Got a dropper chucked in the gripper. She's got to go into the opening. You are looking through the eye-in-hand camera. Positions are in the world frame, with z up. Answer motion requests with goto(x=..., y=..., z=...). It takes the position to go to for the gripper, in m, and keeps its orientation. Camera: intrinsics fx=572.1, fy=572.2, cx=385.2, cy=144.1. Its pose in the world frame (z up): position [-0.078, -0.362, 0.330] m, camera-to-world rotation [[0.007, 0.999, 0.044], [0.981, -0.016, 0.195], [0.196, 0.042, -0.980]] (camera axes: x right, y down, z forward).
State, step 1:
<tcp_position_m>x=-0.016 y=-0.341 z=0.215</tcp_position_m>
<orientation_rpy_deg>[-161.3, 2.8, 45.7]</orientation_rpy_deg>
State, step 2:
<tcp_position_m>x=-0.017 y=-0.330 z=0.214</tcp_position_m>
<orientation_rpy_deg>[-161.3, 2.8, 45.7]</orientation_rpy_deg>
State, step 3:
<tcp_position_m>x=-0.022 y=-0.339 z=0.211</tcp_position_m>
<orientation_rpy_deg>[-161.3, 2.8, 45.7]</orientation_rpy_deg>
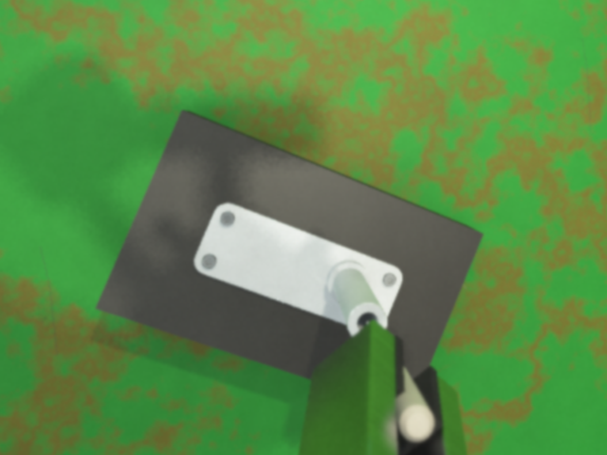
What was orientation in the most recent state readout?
[-161.3, 2.8, 45.7]

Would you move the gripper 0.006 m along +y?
goto(x=-0.022, y=-0.333, z=0.211)

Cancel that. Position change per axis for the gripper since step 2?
x=-0.005 y=-0.009 z=-0.003

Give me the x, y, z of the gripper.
x=-0.022 y=-0.339 z=0.211
